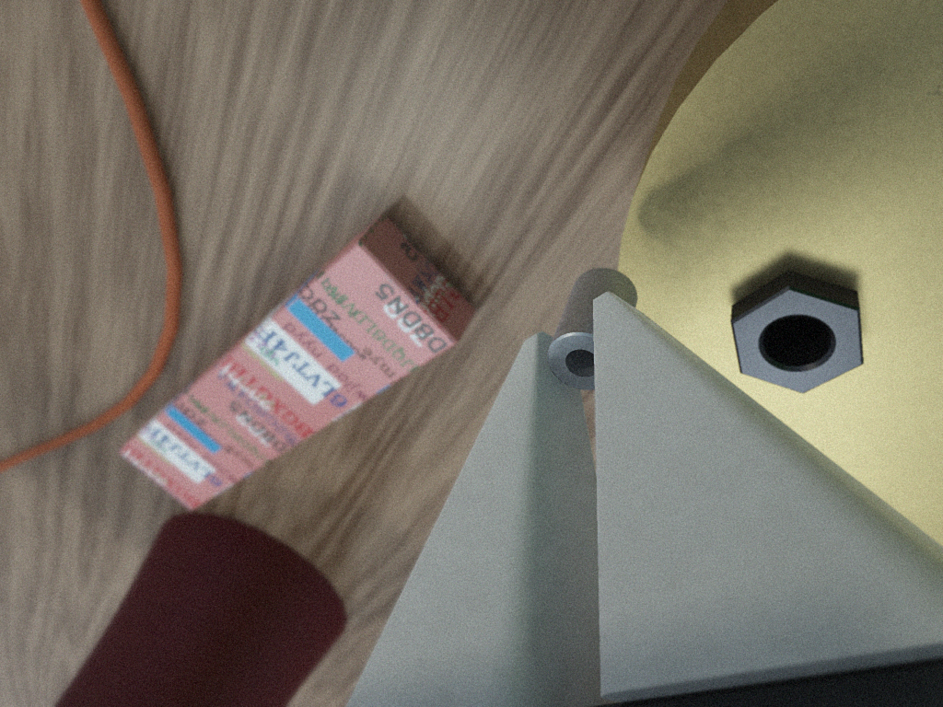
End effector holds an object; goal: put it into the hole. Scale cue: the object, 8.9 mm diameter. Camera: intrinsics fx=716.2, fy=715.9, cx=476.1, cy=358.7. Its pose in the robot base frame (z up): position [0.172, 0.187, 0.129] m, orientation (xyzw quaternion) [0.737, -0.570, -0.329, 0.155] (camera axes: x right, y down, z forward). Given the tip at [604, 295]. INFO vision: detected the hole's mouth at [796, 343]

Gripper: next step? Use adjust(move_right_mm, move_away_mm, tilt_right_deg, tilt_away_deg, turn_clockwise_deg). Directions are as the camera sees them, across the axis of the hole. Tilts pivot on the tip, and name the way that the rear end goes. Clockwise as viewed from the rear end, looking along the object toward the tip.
adjust(26.5, 11.6, 0, 0, 0)
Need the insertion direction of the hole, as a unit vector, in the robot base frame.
[0.00, 0.00, -1.00]
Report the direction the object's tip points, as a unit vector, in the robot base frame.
[0.00, 0.00, -1.00]
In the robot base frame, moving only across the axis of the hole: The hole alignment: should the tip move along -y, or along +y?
-y
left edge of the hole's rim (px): [762, 340]
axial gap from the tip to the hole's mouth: 10 mm
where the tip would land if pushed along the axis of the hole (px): [616, 259]
